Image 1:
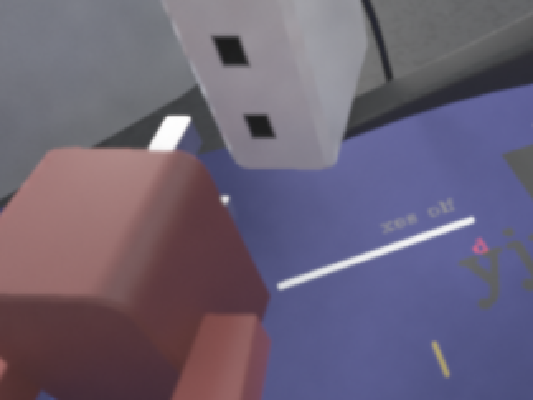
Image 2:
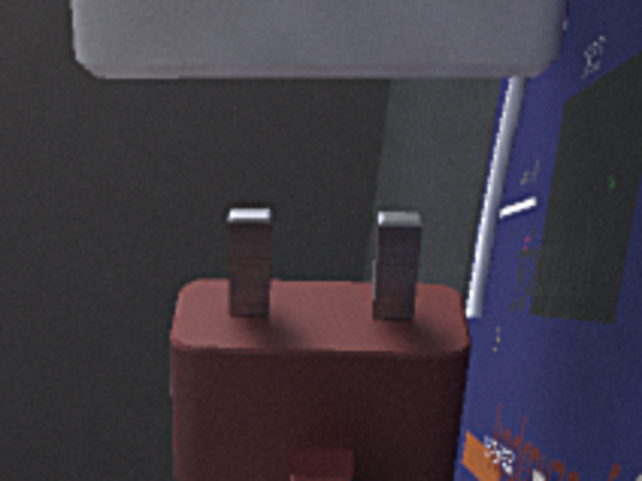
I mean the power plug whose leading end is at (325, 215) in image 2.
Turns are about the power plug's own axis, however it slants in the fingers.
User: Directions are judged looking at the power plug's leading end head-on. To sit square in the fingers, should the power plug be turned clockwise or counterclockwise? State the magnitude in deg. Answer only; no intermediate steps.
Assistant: 0°
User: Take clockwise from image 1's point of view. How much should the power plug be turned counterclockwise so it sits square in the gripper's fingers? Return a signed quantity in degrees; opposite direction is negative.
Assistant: 0
